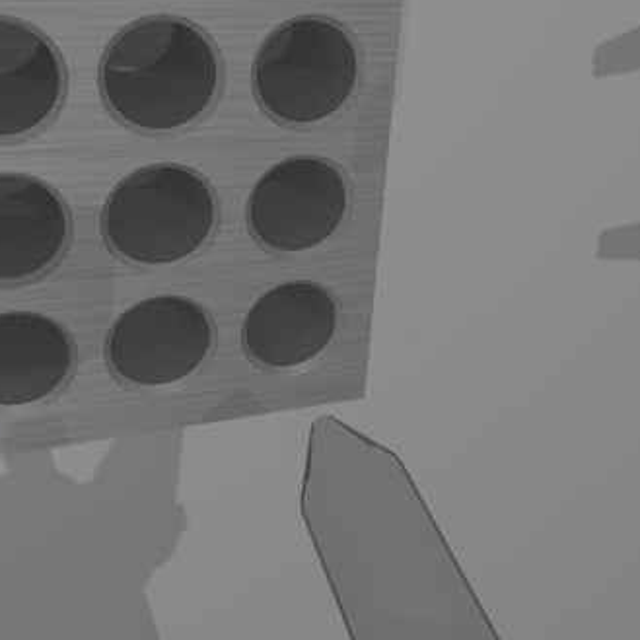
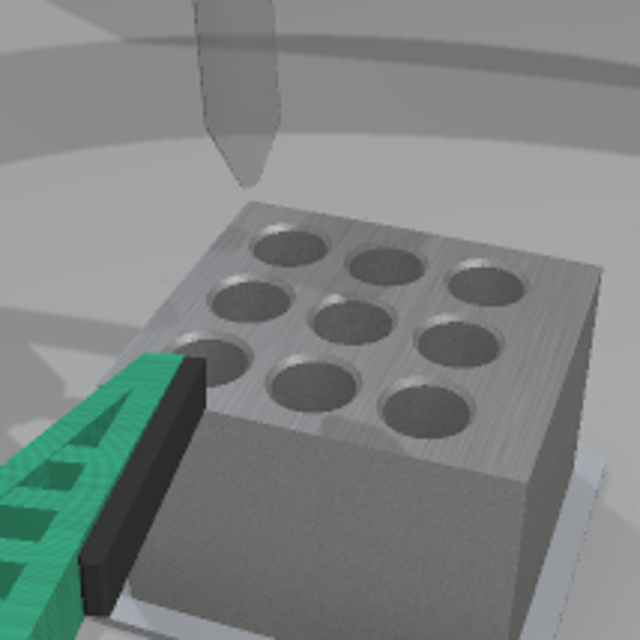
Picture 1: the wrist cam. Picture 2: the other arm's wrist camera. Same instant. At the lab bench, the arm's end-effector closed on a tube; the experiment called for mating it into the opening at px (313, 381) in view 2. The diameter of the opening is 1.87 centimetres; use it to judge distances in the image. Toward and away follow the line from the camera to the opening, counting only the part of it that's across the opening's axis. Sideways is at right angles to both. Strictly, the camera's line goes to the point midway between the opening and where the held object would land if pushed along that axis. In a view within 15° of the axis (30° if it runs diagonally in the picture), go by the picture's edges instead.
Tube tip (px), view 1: (323, 425)
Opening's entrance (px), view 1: (301, 208)
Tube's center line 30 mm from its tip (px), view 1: (396, 581)
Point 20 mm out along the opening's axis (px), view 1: (338, 255)
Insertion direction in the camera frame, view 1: [-0.35, -0.36, 0.86]
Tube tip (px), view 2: (248, 183)
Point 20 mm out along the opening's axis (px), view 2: (312, 305)
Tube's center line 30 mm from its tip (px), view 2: (236, 48)
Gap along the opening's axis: 41 mm
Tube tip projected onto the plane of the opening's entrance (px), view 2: (255, 343)
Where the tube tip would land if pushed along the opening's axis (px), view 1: (251, 297)

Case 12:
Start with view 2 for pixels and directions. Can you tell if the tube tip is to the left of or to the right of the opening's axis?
Left

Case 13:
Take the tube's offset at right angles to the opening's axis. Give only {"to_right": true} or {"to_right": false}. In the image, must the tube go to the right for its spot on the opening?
{"to_right": true}

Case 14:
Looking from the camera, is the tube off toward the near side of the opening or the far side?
Far side

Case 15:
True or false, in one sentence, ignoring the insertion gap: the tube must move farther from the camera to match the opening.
False, it must not move farther from the camera.

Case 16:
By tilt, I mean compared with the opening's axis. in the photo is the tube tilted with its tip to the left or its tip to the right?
right

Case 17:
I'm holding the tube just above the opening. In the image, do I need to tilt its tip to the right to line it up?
No

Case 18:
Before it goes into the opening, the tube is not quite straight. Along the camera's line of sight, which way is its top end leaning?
Away from the camera
